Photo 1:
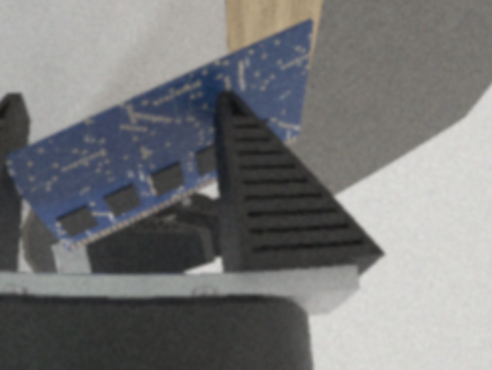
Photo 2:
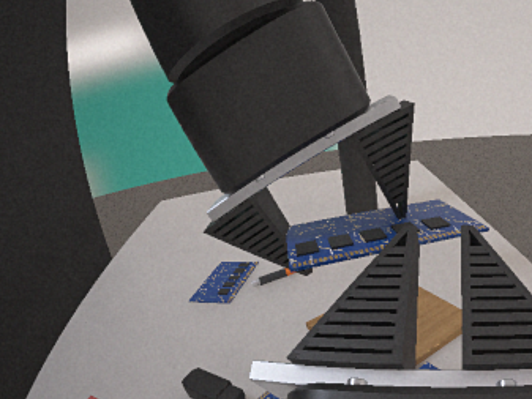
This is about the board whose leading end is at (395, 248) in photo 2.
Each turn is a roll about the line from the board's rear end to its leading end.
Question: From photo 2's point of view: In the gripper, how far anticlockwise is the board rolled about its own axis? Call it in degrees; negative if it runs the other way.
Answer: -24
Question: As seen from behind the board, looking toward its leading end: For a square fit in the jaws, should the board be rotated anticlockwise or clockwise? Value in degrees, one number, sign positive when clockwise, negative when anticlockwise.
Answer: 24
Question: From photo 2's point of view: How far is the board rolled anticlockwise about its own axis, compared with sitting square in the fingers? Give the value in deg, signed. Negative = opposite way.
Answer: -24
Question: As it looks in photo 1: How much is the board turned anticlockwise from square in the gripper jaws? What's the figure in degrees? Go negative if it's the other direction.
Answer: 24
